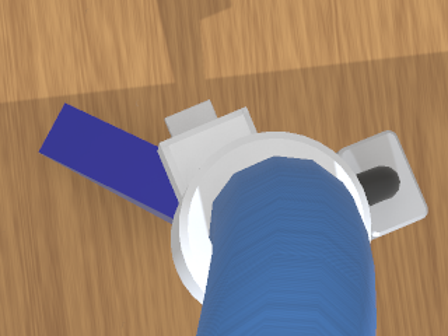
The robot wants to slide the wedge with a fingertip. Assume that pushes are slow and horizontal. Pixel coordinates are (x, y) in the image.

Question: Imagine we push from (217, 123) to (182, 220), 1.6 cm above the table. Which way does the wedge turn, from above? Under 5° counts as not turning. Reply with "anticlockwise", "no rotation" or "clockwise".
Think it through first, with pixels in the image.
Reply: In the image, it goes mostly down.
The center of mass is at (138, 172).
The push's line passes right of the center of mass.
Pushing down, right of the center of mass, turns it clockwise.
Answer: clockwise
